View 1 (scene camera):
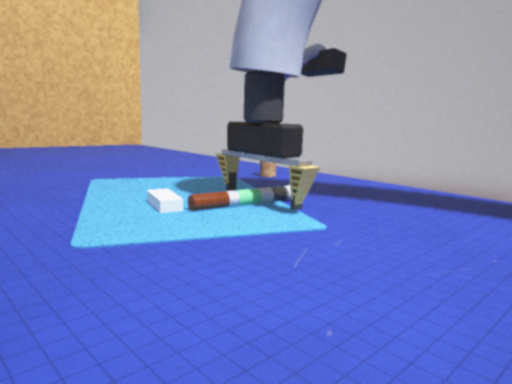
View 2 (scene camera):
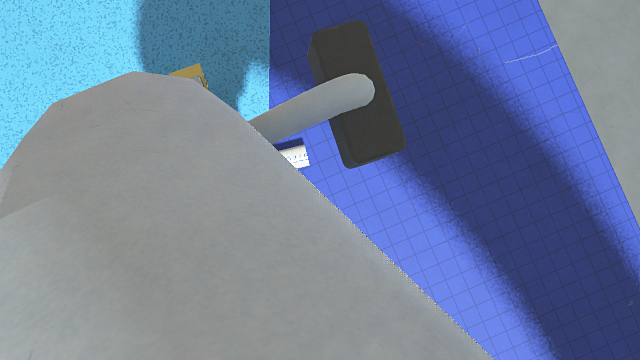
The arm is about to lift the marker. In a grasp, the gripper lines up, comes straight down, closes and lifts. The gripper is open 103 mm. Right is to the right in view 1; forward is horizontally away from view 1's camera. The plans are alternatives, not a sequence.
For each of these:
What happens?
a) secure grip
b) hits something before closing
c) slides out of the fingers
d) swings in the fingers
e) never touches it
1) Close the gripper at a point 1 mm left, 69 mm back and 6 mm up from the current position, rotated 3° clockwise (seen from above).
b
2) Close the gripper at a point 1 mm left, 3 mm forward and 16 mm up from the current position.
e
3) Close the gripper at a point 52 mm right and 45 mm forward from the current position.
e
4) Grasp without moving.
a
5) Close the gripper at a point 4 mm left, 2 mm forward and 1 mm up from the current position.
a
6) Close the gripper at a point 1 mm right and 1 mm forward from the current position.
a
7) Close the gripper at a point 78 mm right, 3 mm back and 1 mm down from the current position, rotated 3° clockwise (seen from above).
b
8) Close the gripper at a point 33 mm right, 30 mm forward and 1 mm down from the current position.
a
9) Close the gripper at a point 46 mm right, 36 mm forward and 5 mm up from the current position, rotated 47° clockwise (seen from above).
c
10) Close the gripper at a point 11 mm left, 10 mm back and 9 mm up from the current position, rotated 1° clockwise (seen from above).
c
